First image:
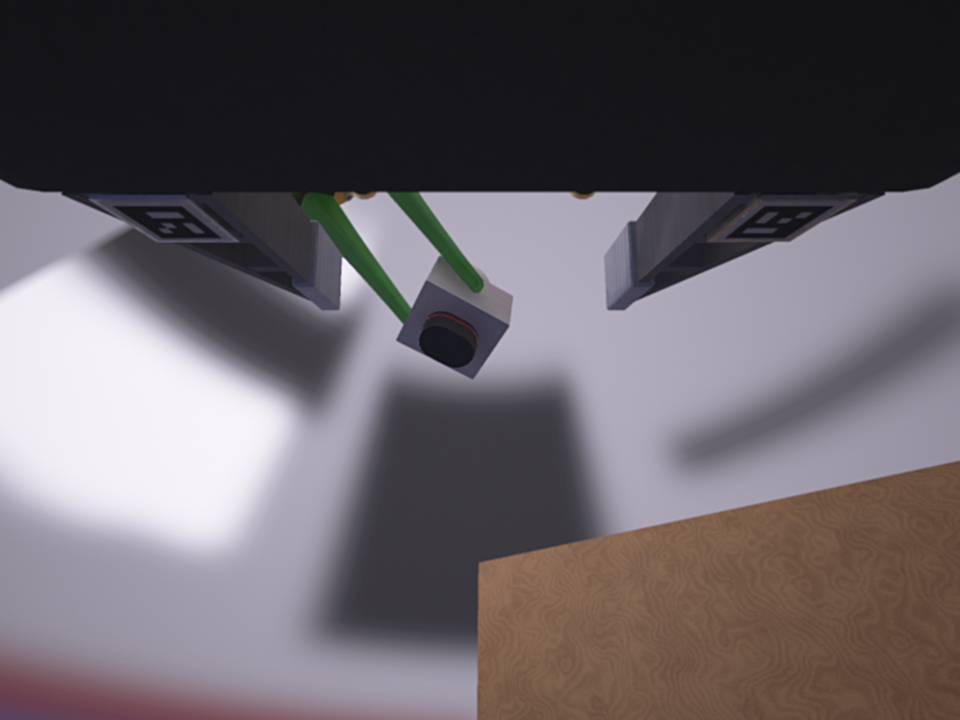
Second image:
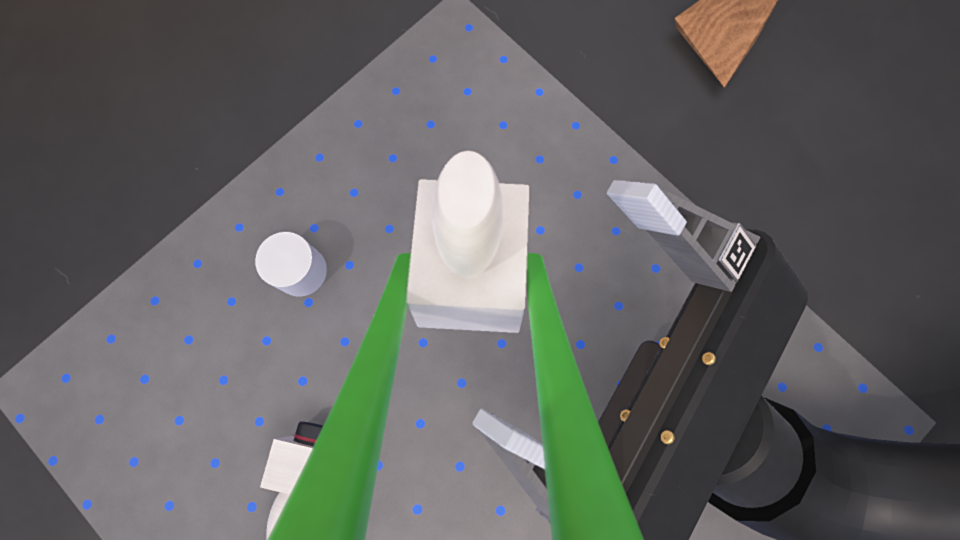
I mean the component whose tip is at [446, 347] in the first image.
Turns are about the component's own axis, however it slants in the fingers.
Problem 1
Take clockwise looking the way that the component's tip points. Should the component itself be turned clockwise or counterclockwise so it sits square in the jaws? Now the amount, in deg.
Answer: Counterclockwise, 3.3°
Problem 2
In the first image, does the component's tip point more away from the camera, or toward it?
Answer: Toward
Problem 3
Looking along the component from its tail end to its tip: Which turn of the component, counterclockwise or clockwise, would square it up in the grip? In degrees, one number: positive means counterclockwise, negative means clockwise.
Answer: 3.3
